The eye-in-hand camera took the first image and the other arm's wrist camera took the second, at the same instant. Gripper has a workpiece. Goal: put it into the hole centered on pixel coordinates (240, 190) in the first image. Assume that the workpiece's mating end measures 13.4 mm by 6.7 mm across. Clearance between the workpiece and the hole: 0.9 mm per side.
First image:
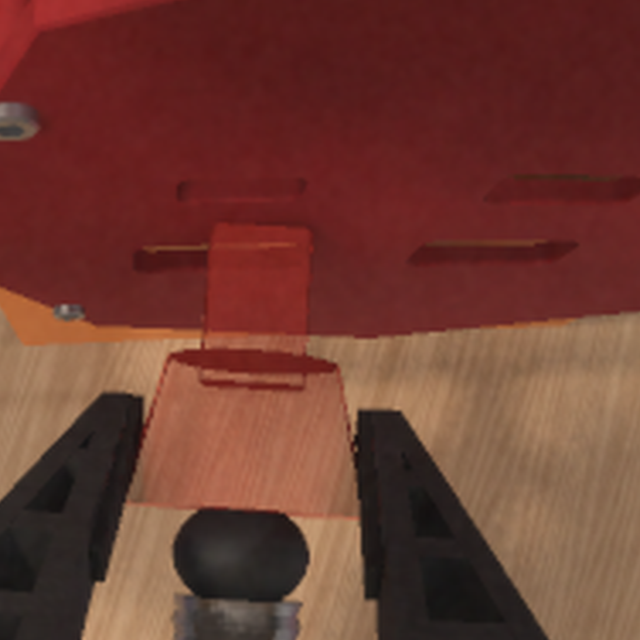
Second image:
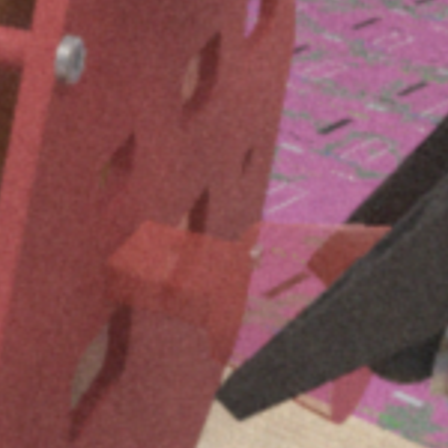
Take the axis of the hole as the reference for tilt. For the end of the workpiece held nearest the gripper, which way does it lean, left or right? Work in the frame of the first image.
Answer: left
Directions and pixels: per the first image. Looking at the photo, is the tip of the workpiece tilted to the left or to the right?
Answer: To the right.
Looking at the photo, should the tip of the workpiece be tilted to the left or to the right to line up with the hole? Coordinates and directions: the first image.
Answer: To the left.
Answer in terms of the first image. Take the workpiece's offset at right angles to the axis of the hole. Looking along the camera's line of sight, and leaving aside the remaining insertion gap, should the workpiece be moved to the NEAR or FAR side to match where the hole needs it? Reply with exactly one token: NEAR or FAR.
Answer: NEAR
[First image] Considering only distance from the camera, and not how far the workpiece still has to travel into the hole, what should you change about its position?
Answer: Move it closer to the camera
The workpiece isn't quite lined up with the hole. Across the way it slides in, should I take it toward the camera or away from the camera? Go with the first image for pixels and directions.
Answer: toward
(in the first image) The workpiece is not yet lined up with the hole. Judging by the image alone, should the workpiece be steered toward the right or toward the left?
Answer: Toward the left
